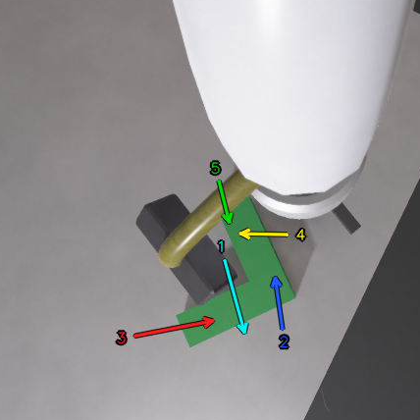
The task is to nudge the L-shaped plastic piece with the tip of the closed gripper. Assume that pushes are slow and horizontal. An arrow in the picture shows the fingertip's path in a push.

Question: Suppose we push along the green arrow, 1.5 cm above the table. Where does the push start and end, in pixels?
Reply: From (219, 181) to (229, 222)

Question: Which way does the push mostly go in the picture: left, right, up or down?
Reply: down

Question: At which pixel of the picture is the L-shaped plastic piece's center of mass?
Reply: (243, 278)

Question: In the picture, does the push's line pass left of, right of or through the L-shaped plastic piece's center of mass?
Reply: Through it

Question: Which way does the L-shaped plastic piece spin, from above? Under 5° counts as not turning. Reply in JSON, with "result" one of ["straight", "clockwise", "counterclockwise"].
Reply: {"result": "straight"}
